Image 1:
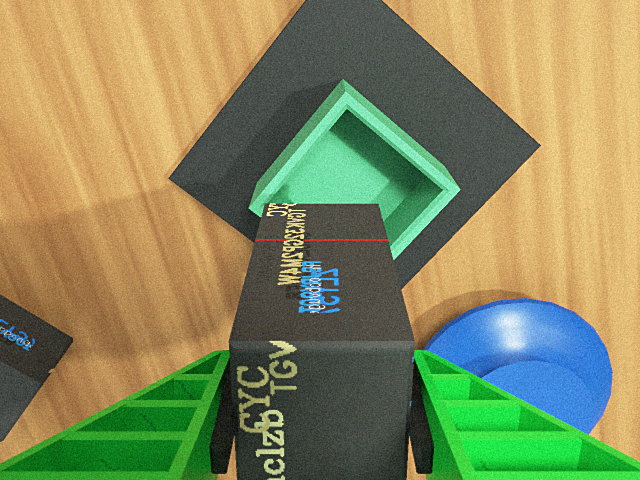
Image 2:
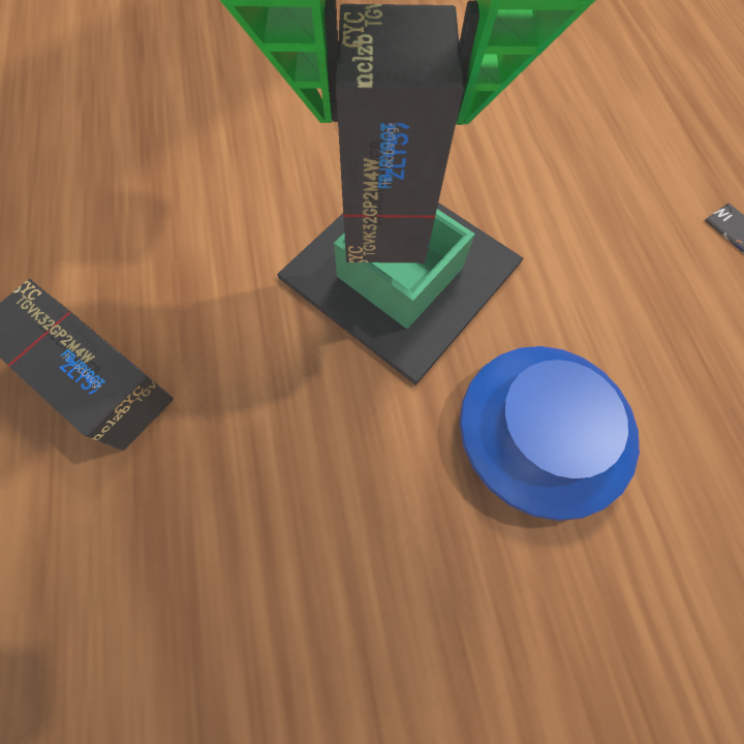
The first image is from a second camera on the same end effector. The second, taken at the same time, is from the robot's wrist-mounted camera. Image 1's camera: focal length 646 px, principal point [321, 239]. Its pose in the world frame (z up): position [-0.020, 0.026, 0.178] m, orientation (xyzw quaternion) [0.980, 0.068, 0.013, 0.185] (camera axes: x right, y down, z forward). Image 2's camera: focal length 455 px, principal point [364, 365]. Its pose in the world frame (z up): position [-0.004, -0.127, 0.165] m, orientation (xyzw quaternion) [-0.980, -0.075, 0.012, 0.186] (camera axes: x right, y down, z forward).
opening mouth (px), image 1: [354, 199]
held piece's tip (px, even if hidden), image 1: [321, 254]
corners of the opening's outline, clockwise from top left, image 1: [347, 109], [443, 191], [360, 280], [265, 206]
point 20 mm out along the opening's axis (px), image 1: [358, 227]
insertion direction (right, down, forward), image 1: [0.00, -0.36, 0.93]
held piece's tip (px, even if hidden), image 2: [385, 231]
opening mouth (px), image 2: [404, 238]
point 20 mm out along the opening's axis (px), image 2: [410, 200]
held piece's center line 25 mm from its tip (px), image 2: [389, 174]
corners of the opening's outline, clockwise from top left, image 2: [345, 242], [398, 191], [464, 234], [411, 290]
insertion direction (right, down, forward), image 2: [0.00, 0.37, 0.93]
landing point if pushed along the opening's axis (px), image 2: [383, 257]
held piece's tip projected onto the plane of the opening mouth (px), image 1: [321, 232]

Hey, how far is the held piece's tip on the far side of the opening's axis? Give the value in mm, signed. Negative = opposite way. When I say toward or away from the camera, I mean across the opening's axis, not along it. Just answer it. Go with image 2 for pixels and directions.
-9.4

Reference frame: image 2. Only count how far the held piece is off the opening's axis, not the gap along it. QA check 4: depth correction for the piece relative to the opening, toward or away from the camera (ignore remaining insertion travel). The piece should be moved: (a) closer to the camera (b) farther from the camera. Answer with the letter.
b

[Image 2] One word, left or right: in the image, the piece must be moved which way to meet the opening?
right

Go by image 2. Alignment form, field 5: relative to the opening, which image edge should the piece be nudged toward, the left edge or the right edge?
Right edge

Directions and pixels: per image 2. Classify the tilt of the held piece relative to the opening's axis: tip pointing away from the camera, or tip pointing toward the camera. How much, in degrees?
0°
